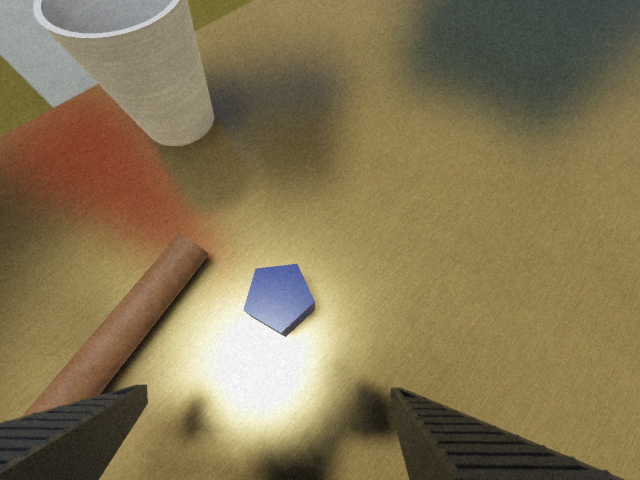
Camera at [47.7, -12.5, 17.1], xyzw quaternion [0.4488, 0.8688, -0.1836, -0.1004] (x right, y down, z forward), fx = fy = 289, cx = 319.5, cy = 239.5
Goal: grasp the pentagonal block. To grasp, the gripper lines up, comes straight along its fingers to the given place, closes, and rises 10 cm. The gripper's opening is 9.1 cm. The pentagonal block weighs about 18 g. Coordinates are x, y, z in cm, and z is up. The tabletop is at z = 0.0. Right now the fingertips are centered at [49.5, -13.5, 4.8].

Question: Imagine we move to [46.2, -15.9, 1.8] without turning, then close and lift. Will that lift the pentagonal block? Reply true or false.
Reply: true
